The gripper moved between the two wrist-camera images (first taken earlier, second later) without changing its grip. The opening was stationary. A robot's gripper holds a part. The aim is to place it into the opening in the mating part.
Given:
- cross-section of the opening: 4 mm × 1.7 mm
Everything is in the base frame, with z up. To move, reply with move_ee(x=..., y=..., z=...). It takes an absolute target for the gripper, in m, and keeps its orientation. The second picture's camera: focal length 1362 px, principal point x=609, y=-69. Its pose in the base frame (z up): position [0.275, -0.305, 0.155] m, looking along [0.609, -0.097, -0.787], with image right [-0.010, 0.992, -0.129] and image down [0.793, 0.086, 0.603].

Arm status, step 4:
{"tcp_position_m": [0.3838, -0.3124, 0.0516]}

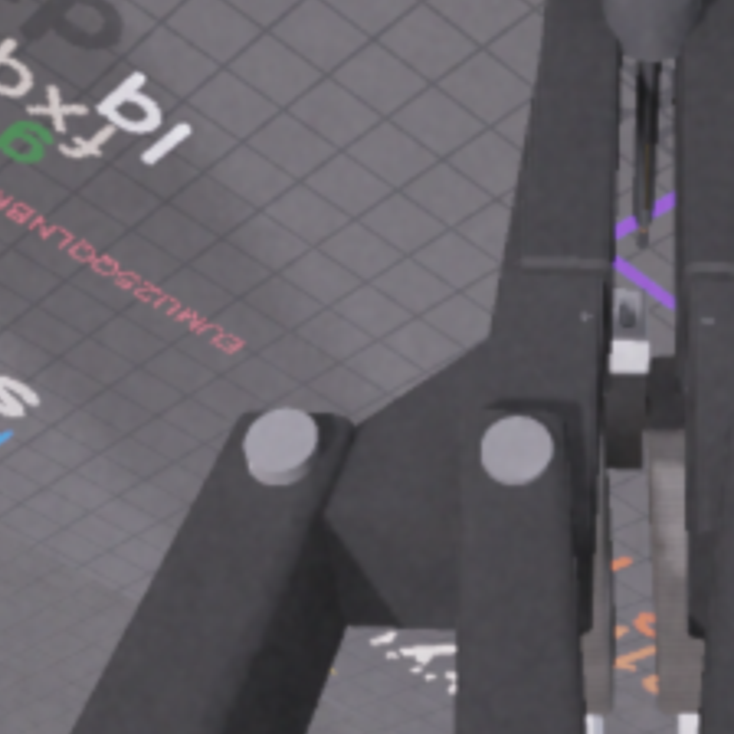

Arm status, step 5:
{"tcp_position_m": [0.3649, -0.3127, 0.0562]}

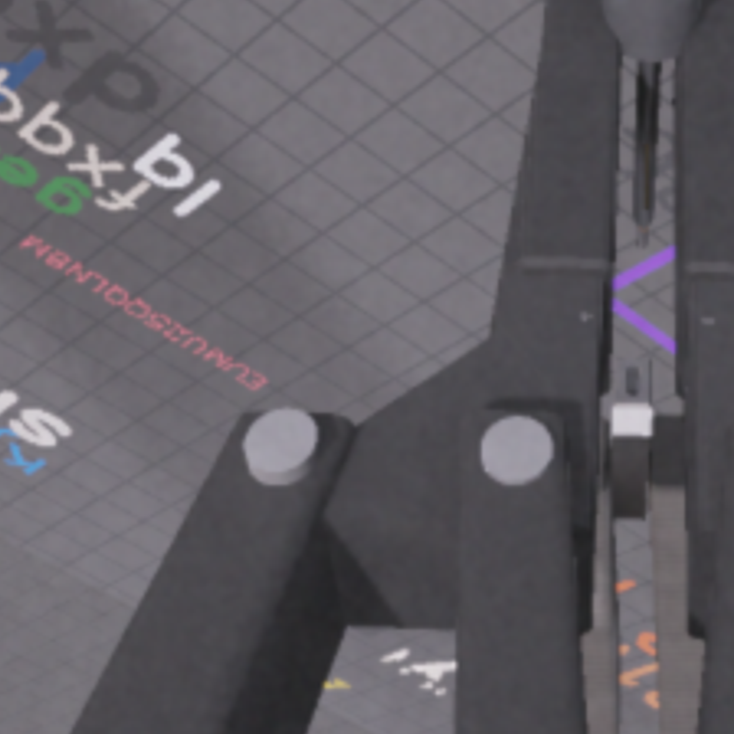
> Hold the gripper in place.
move_ee(x=0.3649, y=-0.3127, z=0.0562)
